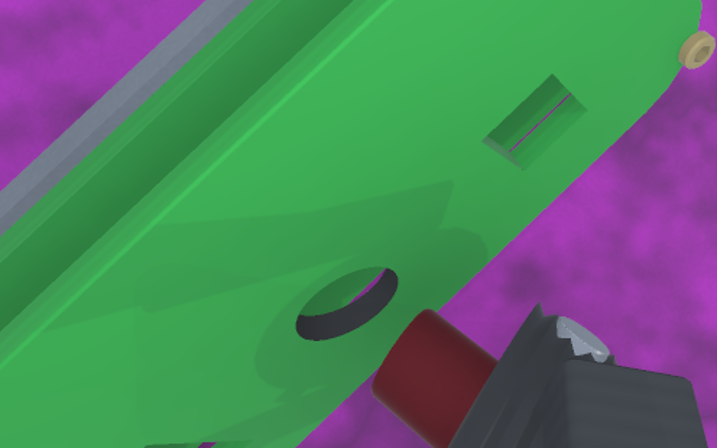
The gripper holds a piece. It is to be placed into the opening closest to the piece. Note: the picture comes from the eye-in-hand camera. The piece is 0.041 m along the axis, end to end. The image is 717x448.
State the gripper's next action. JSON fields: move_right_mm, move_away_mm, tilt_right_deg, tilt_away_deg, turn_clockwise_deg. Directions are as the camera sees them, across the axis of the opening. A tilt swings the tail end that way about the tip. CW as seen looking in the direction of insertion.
{"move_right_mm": -4.2, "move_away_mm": -6.7, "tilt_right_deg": -25, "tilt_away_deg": -11, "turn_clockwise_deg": 0}
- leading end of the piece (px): (401, 349)
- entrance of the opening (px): (349, 304)
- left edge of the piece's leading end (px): (371, 391)
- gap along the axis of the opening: 6.8 mm
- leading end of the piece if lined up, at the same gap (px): (365, 346)
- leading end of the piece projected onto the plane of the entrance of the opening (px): (384, 309)
